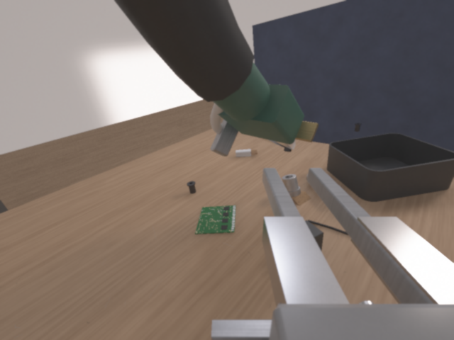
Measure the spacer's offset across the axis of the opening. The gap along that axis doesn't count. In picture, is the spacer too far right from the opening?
Yes

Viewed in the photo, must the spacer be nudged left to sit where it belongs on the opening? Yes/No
Yes

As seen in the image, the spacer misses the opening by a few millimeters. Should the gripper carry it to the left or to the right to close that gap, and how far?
To the left, 5.9 mm
